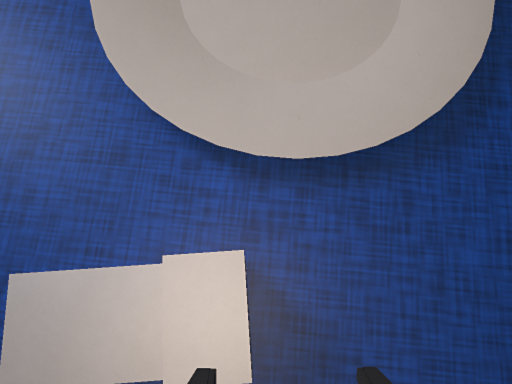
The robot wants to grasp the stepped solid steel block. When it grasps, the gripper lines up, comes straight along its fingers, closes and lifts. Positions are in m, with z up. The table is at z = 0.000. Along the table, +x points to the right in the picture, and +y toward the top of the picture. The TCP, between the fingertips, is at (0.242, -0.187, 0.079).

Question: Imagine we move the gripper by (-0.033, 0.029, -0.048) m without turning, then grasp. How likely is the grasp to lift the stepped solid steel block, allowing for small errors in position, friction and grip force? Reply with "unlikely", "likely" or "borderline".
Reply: borderline
